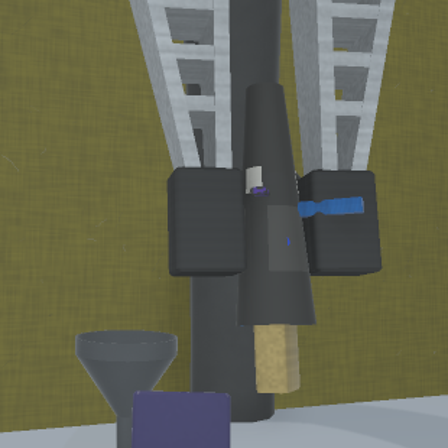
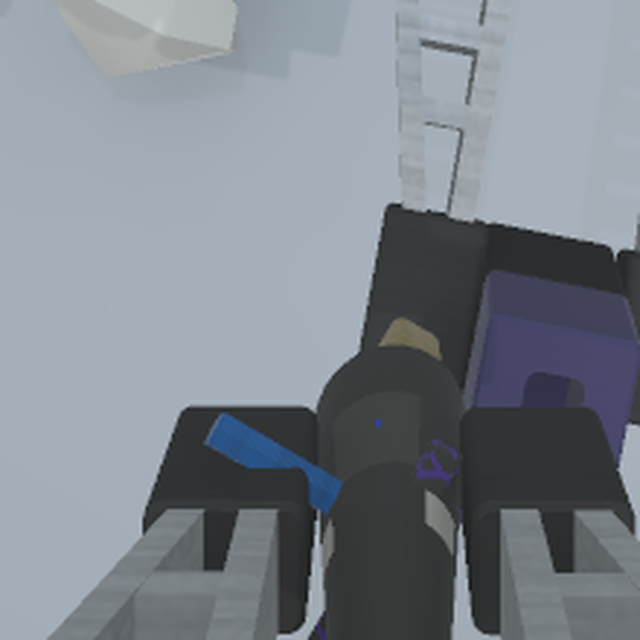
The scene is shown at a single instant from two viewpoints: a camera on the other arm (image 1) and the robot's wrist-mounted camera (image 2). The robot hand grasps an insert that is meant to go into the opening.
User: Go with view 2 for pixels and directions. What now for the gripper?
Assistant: Tilt the insert's back end 3.1 degrees to the left and 3.6 degrees away from the viewer, pivoting on its leading end. Twist it 20.2 degrees anticlockwise, as seen from its back end. Move the insert 13.5 mm to the right and 5.3 mm away from the viewer. Then guide it straight in.
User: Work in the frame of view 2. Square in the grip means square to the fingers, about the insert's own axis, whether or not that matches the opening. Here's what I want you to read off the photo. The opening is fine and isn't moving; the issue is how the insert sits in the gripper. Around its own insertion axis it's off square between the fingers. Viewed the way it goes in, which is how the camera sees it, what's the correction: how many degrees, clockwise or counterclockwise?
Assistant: 30.5 degrees counterclockwise
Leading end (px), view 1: (279, 390)
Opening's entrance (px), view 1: (181, 391)
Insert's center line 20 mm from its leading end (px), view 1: (272, 254)
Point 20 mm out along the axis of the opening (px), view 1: (184, 260)
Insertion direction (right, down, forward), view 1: [-0.03, 0.96, -0.26]
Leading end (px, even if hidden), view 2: (389, 376)
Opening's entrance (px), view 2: (546, 436)
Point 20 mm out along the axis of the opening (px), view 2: (562, 573)
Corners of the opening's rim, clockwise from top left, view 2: (528, 369), (588, 381), (563, 502), (504, 490)
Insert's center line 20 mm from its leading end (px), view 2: (389, 485)
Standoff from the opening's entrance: 0.6 mm
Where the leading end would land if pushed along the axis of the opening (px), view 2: (389, 373)
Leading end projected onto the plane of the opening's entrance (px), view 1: (279, 394)
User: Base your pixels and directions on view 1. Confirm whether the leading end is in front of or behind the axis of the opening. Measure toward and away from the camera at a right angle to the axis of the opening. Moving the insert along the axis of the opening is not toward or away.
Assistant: In front
